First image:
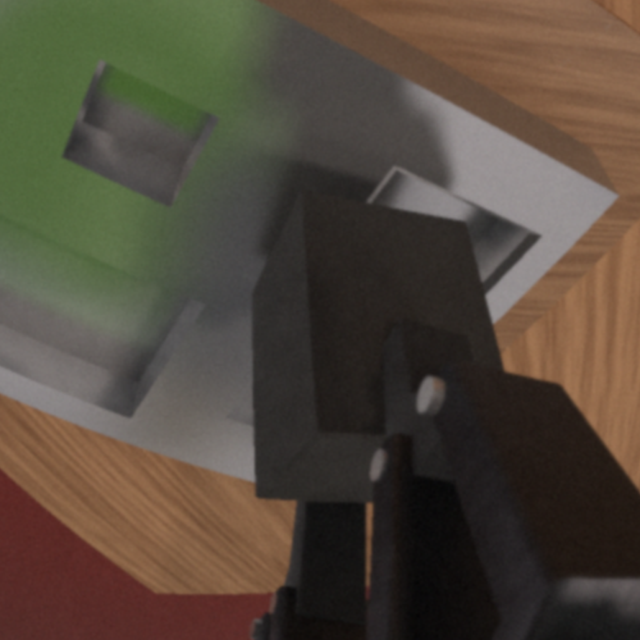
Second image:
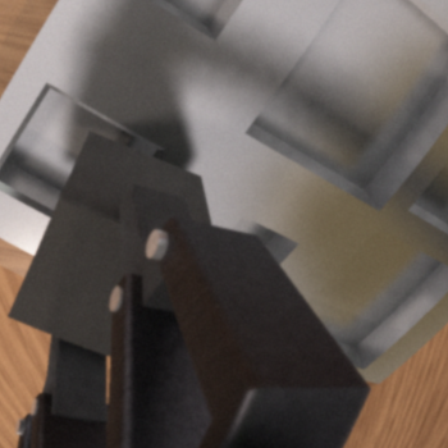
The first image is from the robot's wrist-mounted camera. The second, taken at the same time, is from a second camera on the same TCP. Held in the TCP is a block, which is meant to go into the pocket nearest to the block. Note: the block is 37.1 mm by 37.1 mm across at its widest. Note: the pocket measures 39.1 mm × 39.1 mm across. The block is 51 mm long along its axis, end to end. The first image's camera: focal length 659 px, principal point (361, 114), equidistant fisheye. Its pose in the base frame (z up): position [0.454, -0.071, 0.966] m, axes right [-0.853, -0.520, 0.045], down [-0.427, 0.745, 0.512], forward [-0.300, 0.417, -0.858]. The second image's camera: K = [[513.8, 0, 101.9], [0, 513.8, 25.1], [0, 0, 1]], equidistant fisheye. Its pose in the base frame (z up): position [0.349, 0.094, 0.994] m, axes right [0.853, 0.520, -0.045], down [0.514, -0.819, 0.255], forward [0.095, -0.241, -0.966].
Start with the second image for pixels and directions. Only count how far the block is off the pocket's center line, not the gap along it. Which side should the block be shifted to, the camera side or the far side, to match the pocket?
The camera side, 8 mm.
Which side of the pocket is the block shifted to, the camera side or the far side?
The far side, 8 mm.
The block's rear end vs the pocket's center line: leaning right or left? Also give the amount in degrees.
4.2° left
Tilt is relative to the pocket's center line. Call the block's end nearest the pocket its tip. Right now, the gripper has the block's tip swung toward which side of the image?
Right
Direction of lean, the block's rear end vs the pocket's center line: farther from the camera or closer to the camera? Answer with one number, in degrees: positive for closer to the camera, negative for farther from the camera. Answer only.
+9.9
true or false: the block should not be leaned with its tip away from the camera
true
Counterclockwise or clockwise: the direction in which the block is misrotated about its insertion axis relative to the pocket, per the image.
counterclockwise
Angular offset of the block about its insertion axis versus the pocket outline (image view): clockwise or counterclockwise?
counterclockwise
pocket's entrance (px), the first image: (420, 264)
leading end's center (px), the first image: (354, 256)
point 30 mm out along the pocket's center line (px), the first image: (436, 361)
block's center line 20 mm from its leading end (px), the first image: (363, 333)
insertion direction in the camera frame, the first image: [-0.05, -0.51, 0.86]
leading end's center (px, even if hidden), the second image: (122, 203)
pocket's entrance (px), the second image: (72, 168)
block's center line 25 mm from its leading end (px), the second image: (116, 240)
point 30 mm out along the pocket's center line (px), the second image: (61, 223)
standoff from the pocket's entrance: 6 mm
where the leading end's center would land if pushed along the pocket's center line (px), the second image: (122, 193)
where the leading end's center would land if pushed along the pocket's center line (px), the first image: (353, 238)
